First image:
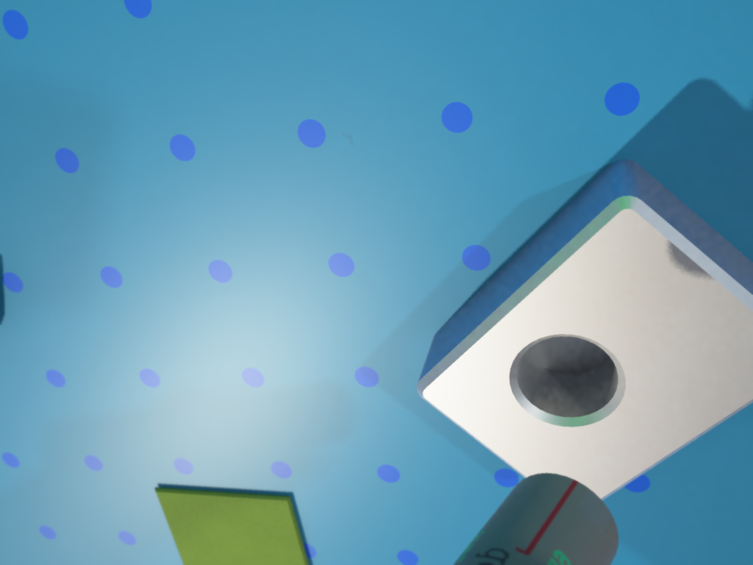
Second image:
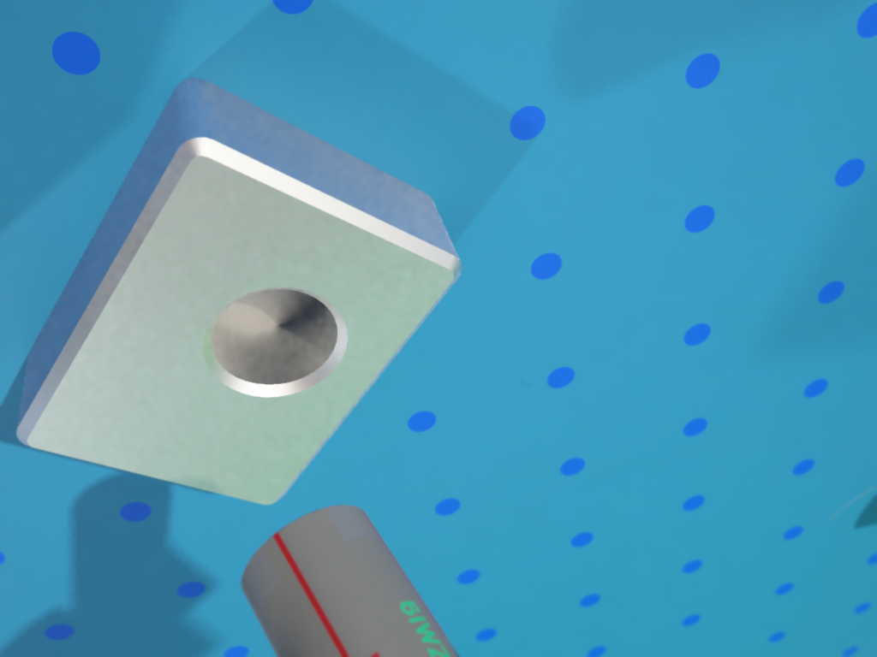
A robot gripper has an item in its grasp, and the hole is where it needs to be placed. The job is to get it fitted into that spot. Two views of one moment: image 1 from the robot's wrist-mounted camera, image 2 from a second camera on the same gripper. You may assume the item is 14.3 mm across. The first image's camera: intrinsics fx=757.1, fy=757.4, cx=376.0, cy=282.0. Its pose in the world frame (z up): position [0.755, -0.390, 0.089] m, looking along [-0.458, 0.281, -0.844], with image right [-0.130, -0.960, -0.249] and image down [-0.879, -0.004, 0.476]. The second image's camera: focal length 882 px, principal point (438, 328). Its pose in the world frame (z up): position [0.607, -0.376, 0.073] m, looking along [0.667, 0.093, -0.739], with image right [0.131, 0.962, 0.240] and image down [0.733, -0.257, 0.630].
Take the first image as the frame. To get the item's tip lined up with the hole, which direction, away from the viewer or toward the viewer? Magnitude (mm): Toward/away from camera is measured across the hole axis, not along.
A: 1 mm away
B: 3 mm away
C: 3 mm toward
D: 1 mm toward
A
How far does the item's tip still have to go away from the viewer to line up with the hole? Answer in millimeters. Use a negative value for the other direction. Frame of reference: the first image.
1
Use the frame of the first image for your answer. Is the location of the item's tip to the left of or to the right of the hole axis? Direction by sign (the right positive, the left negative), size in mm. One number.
1
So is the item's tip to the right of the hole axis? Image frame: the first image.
yes
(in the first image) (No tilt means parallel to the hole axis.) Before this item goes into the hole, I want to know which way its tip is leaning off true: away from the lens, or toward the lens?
Away from the lens
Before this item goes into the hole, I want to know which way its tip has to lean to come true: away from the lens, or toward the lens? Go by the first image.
Toward the lens
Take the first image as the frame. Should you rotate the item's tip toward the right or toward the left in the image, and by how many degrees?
Toward the left, 18°
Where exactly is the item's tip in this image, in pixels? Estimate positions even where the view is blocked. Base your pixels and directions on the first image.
(562, 522)
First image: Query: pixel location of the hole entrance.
(566, 382)
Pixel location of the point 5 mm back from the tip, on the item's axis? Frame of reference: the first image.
(547, 545)
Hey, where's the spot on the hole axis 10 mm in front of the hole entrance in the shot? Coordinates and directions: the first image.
(563, 421)
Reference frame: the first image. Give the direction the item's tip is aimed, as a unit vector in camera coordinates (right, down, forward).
[0.55, -0.30, 0.78]
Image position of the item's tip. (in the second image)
(304, 550)
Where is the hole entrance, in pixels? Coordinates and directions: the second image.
(276, 344)
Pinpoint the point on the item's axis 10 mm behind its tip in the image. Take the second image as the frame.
(352, 631)
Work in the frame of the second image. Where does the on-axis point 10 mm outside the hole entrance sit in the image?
(285, 398)
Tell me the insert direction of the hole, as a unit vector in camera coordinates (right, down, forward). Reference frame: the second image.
[-0.24, -0.63, 0.74]
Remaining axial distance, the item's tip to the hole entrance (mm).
31 mm
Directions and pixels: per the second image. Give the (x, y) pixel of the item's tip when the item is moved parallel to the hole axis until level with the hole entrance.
(273, 351)
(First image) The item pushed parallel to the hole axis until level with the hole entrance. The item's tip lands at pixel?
(570, 377)
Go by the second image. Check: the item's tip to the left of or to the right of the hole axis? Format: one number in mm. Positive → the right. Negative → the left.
-1
